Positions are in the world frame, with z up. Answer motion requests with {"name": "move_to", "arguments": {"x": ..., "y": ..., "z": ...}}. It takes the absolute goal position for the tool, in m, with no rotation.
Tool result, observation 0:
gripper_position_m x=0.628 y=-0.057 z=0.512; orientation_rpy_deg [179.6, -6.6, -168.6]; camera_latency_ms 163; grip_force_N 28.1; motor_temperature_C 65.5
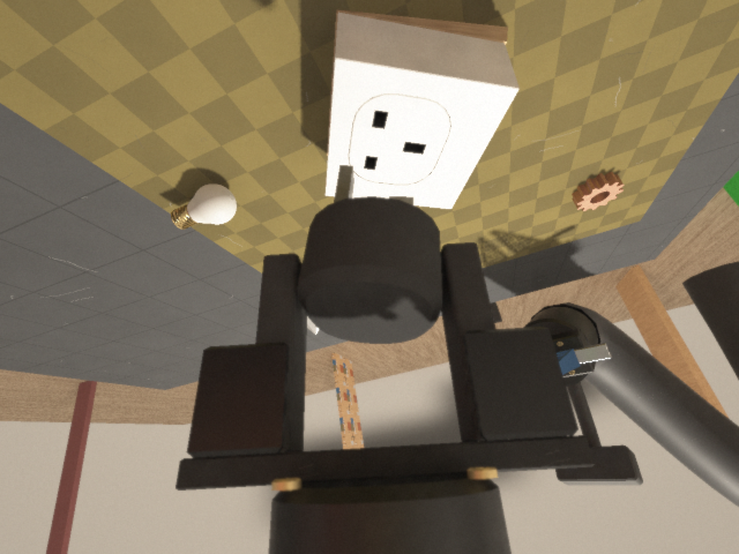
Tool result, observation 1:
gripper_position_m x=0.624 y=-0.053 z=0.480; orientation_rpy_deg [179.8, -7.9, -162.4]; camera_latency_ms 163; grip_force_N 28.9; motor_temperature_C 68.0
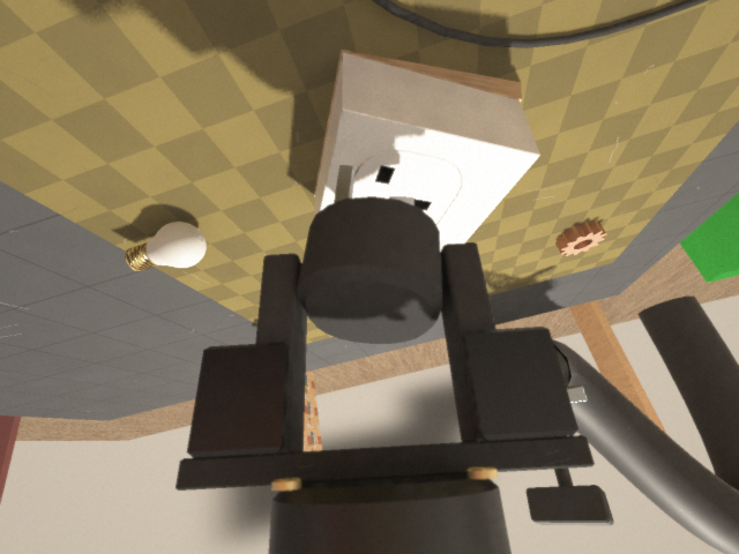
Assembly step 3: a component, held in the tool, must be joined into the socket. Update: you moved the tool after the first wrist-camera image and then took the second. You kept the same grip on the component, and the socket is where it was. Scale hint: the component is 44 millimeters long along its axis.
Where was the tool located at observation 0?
x=0.628 y=-0.057 z=0.512
